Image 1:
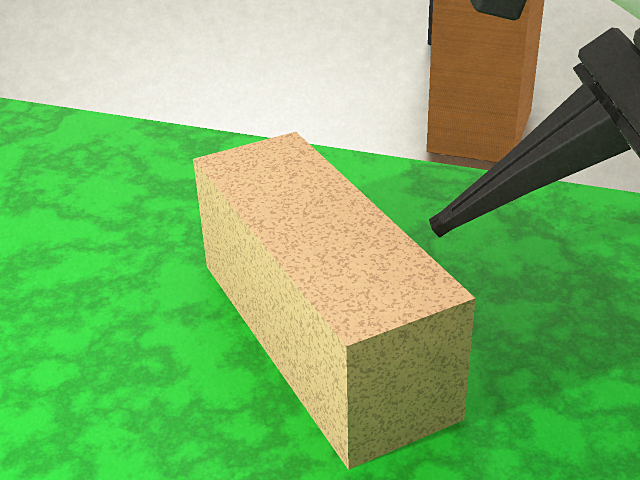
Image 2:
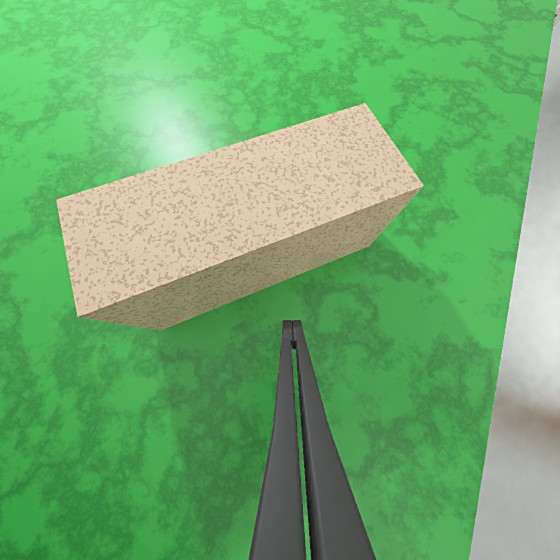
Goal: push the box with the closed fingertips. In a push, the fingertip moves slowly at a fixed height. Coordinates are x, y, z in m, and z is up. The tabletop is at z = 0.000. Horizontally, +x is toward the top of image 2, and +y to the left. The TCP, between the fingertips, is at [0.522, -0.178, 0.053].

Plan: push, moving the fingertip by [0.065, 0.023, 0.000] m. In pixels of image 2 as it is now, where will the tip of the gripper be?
[256, 229]

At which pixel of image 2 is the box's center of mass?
[252, 228]

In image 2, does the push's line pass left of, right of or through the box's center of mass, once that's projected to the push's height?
Through it

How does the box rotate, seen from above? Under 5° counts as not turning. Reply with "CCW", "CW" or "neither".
neither
